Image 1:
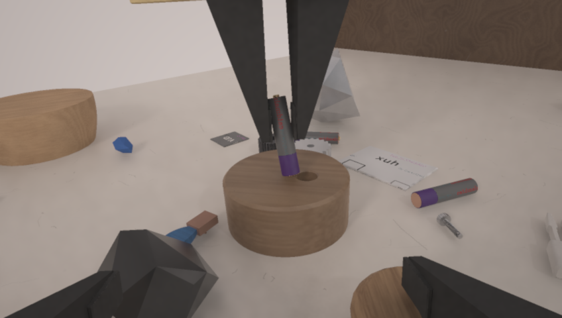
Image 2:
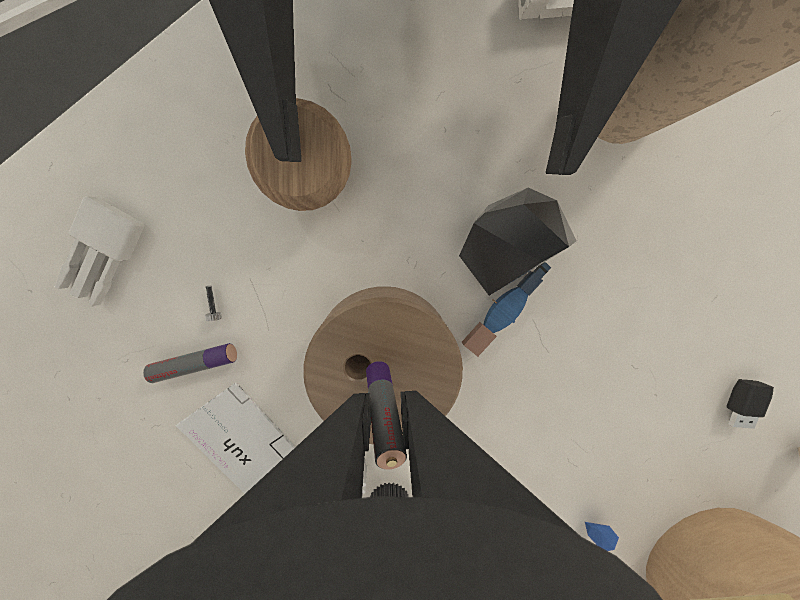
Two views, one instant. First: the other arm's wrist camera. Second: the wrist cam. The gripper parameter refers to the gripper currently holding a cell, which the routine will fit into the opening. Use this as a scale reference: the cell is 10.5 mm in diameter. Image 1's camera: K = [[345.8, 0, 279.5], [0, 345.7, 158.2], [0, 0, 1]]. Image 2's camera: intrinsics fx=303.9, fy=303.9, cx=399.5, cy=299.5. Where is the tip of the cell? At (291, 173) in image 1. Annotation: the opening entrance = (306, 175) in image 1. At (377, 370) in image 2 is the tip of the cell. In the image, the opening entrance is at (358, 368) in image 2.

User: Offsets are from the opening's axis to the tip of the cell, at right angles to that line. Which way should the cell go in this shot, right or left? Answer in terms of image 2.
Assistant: It should go left.
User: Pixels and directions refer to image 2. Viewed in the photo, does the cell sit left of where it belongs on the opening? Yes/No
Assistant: No
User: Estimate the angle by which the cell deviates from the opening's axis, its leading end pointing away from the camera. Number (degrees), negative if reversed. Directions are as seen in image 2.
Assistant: -14
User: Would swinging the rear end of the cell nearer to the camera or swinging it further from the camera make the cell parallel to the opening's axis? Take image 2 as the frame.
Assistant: nearer
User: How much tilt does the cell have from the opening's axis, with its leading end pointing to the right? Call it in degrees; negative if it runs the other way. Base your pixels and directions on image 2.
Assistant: -9
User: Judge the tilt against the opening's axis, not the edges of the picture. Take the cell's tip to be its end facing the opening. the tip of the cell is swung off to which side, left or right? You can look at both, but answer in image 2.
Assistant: left
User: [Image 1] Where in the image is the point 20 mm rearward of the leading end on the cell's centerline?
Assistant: (284, 139)
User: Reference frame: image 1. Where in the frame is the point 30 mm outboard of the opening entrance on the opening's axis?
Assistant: (305, 126)
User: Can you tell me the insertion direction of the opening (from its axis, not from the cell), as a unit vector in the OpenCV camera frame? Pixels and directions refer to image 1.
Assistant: [0.05, 0.90, 0.43]
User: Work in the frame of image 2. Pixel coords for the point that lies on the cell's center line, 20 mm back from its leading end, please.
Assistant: (382, 403)
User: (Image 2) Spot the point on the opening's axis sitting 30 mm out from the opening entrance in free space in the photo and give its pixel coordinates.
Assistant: (350, 404)
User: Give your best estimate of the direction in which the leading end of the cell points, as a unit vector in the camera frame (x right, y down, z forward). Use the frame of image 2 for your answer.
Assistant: [-0.16, -0.46, 0.87]
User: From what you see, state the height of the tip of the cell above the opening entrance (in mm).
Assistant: 2
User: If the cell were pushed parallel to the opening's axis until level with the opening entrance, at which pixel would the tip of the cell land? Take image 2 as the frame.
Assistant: (377, 368)
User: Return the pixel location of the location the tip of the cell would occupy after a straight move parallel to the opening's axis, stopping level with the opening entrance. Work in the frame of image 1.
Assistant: (291, 176)
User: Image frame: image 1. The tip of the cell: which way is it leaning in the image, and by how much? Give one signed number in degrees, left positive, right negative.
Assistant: -9°
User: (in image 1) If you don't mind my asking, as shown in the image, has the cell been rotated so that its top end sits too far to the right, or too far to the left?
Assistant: Its top end sits 9° too far to the left.
